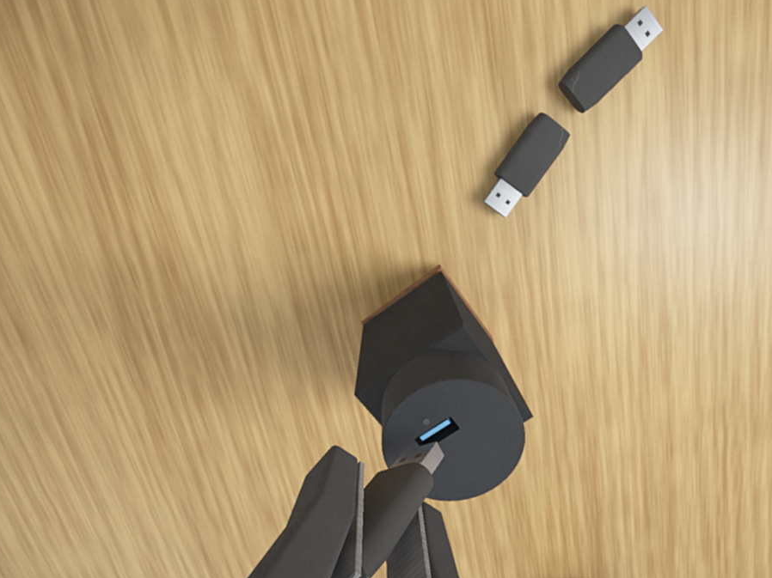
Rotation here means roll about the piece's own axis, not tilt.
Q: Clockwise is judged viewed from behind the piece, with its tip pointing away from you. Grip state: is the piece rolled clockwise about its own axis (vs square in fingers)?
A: Yes

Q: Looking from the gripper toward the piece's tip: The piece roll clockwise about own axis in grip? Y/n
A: Yes

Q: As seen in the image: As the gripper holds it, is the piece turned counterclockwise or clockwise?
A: Clockwise

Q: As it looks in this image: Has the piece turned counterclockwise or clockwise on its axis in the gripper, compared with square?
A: Clockwise
